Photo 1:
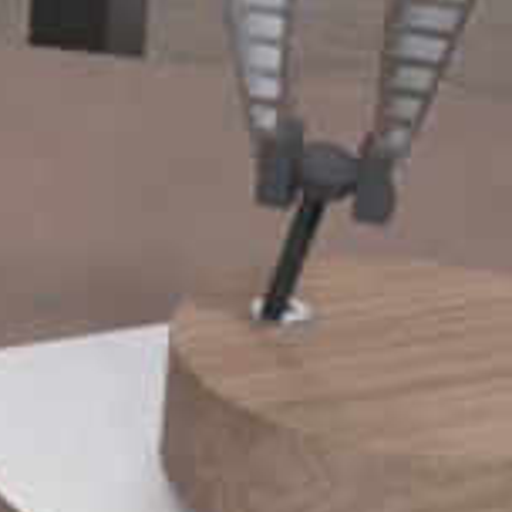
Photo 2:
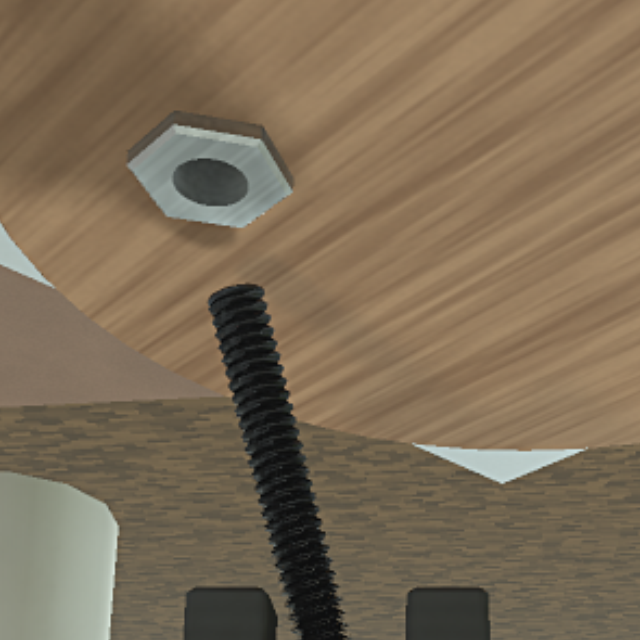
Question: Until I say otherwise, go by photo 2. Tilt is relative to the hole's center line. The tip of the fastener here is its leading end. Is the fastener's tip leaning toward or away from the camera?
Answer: It's leaning toward the camera.
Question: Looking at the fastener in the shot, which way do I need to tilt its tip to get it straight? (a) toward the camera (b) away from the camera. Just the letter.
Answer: b
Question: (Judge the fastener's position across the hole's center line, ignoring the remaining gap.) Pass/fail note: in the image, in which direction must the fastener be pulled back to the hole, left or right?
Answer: Left
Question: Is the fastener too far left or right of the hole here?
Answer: right
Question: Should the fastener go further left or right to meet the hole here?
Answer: left
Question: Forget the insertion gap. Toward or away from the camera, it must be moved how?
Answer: Toward the camera
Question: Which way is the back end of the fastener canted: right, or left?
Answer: It's canted right.
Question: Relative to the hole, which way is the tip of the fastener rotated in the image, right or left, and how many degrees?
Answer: Left, 17 degrees
